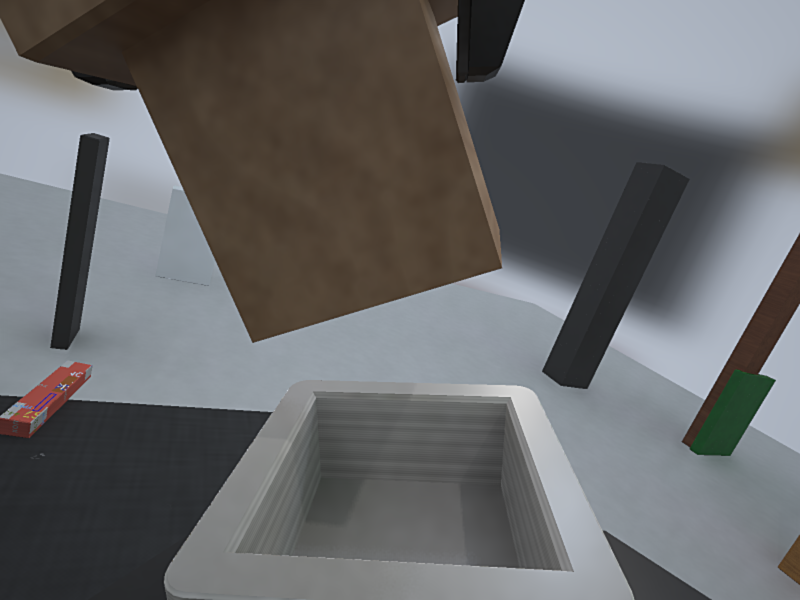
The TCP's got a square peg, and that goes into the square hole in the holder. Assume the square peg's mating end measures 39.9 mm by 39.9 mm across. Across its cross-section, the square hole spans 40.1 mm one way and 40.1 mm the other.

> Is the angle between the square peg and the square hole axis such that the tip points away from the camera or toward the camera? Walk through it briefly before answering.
If it were straight, the square peg would be seen about 77° from end-on
It's seen about 81° from end-on
Its back end leans 81 - 77 = 4° away from the camera, so its tip points toward the camera
=> Toward
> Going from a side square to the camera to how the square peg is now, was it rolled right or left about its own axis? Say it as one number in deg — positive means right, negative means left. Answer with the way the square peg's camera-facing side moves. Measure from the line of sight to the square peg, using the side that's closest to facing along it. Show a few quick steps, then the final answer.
Across its tip, its midline runs from (304, 305) to (500, 243)
Square to the camera, that would run from (295, 313) to (495, 240)
So it's rolled about 16° left
=> -16
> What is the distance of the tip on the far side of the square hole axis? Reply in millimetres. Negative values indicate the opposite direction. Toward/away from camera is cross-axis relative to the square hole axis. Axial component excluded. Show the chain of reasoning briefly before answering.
Tip at (395, 277), square hole at (404, 454)
Gap along the axis ≈ 26.4 mm
Pushed straight in, it lands at (396, 403)
Its miss has a component of 50.6 px away from the camera
Scale that way ≈ 2.97 px/mm
Offset = 50.6 / 2.97 = 17.0 mm
=> 17.0
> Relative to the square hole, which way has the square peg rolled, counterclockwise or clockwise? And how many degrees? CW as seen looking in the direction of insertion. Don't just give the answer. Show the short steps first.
Across its tip, its midline runs from (304, 305) to (500, 243)
Matched to the square hole, that would run from (299, 309) to (499, 241)
So it's rolled about 8° clockwise
=> 8° clockwise
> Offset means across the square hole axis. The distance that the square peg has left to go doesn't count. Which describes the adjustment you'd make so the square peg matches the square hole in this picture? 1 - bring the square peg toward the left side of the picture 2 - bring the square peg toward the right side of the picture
2
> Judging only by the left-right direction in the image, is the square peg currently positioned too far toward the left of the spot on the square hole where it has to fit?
Yes
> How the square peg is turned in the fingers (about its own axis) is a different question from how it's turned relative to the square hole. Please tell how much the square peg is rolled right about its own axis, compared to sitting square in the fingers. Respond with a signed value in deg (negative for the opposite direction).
-7
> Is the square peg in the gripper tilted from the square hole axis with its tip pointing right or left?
Right
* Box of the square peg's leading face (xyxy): [252, 229, 502, 343]
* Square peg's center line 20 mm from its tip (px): (357, 172)
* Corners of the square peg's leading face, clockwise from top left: (252, 343), (337, 281), (499, 229), (502, 268)
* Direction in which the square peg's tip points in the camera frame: [0.34, 0.92, 0.20]
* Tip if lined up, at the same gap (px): (403, 301)
